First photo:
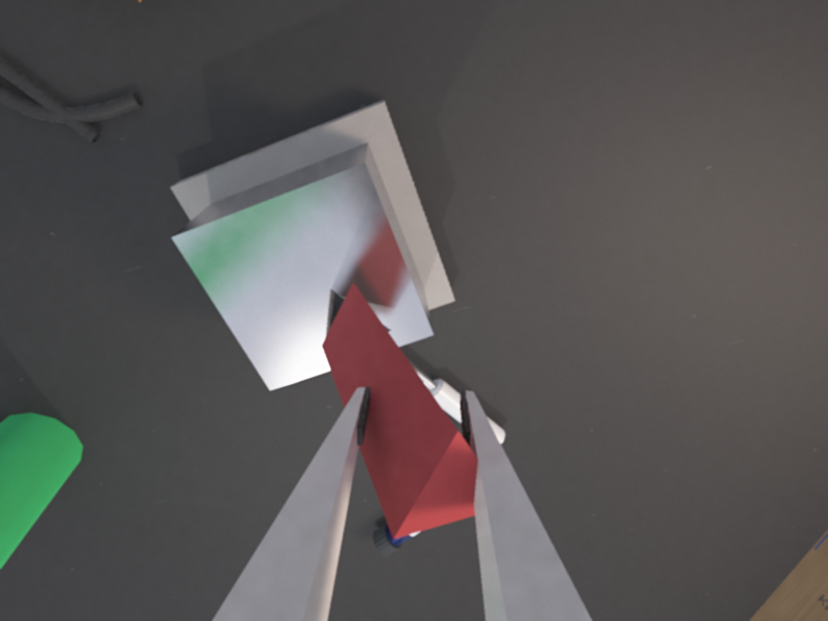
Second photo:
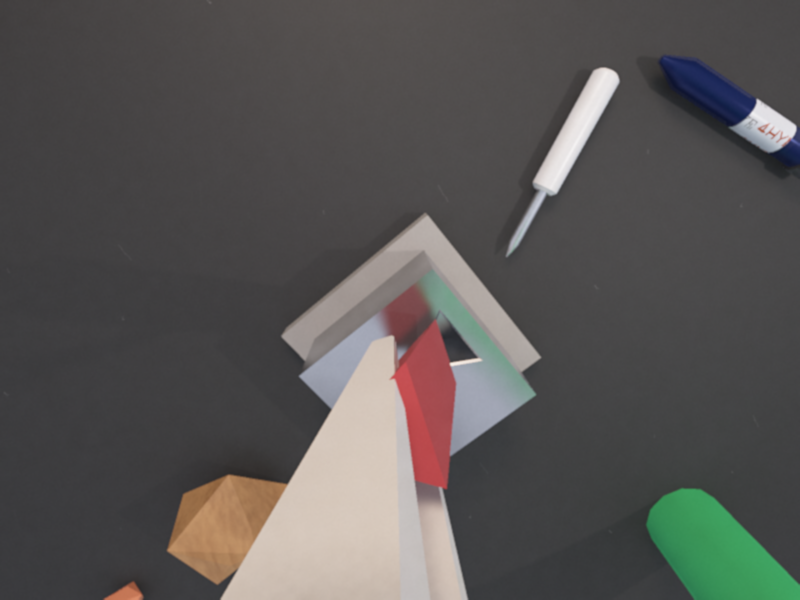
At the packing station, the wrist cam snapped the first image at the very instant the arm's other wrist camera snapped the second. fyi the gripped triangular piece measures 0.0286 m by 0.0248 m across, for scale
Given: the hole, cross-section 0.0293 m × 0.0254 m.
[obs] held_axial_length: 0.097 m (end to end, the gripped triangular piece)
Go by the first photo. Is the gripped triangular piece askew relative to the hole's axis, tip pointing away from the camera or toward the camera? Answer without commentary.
Away
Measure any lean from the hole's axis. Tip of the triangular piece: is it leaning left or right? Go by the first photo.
Left.
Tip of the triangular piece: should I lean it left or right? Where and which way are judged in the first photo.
Right.
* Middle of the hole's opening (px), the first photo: (348, 325)
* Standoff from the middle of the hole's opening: 12 mm
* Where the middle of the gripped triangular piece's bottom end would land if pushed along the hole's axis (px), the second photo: (425, 346)
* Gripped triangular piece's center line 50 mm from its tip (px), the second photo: (414, 384)
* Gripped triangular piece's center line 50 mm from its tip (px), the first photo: (392, 385)
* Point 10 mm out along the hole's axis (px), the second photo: (448, 356)
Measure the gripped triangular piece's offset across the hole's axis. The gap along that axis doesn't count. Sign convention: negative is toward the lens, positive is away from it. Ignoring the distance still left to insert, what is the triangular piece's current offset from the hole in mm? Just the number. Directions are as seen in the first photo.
-9
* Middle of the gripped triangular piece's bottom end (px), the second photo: (427, 356)
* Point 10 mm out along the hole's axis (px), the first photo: (347, 337)
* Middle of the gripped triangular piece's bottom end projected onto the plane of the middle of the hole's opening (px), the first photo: (356, 307)
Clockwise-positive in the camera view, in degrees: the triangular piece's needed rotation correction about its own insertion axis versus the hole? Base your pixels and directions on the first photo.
-21°
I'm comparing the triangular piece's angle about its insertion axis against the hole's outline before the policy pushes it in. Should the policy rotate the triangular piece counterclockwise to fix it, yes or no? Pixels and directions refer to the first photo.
Yes.
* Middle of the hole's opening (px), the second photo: (445, 347)
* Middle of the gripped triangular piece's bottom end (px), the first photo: (355, 321)
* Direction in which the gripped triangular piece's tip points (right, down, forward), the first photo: [-0.33, -0.37, 0.87]
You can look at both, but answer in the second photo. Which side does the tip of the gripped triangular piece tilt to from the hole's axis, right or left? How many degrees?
Right, 6 deg
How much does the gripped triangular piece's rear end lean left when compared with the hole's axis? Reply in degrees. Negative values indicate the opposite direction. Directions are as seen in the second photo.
6
